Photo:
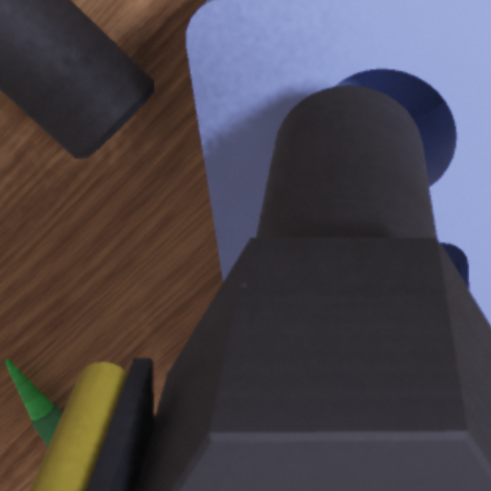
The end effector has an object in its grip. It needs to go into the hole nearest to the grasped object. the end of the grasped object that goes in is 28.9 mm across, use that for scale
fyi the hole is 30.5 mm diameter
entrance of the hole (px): (384, 136)
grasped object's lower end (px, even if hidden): (348, 151)
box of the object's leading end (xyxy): [285, 92, 411, 207]
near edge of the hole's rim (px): (401, 70)
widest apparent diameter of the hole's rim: 144 px
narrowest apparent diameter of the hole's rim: 130 px
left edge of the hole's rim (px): (314, 119)
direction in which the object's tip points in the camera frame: [-0.02, -0.36, 0.93]
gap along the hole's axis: 16 mm
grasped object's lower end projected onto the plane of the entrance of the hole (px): (357, 120)

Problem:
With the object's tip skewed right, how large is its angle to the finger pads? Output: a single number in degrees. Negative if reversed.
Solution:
0.0

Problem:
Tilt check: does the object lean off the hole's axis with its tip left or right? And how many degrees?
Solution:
left, 5.8°

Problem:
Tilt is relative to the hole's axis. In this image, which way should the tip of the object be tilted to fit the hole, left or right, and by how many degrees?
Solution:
Right, 5.8 degrees

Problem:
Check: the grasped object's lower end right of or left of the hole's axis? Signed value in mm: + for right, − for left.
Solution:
-6

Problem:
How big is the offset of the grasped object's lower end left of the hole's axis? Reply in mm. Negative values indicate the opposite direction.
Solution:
6

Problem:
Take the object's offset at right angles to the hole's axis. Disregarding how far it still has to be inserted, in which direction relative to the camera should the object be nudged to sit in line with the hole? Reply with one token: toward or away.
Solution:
away

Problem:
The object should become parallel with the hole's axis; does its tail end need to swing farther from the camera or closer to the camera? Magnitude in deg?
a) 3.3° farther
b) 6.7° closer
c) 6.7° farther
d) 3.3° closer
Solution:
a

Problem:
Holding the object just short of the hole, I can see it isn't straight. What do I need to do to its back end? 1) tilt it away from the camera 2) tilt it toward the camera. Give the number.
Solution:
1
